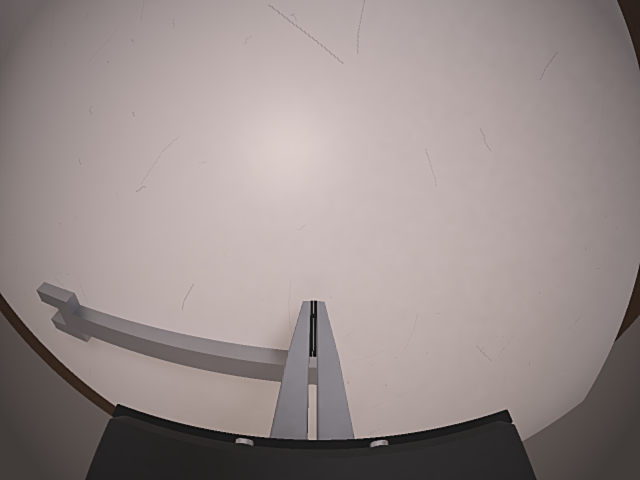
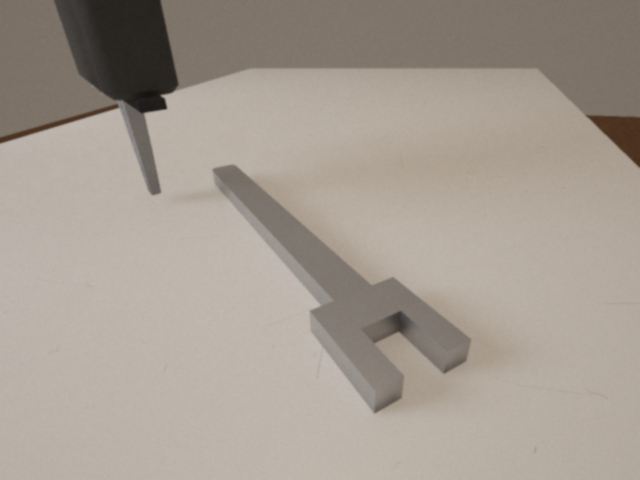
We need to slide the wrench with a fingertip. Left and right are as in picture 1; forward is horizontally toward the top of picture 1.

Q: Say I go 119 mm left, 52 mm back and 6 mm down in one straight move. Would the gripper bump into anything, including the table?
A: Yes
